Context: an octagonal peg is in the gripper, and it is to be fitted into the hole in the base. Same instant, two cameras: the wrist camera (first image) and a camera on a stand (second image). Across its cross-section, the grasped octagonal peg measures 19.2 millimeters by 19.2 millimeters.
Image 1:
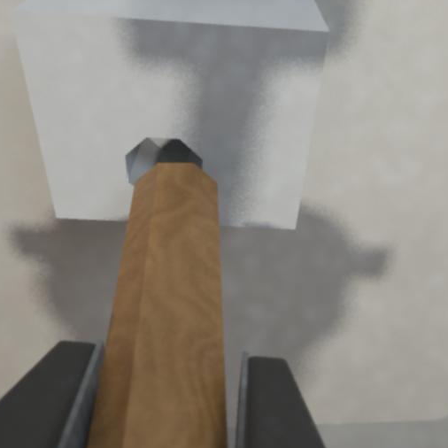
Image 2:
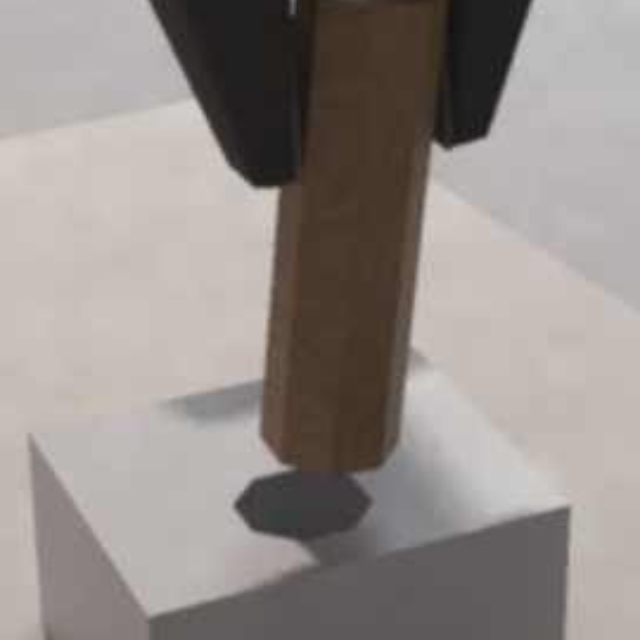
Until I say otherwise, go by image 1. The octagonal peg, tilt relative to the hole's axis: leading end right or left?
Left
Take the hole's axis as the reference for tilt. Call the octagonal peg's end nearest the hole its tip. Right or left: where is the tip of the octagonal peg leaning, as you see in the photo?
left
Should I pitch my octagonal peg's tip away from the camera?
Yes.
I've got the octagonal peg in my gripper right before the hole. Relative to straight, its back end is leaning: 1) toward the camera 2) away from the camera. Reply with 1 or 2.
2
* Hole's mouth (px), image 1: [164, 170]
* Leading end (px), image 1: [177, 195]
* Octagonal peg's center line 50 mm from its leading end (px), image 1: [163, 400]
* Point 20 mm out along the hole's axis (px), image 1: [152, 221]
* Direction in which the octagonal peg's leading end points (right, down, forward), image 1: [-0.07, -0.63, 0.77]
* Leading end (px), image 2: [329, 439]
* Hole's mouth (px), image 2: [303, 503]
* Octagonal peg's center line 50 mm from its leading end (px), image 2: [358, 133]
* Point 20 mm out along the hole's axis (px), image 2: [301, 386]
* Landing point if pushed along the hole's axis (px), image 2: [329, 496]
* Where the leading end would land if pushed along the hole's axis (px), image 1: [181, 171]
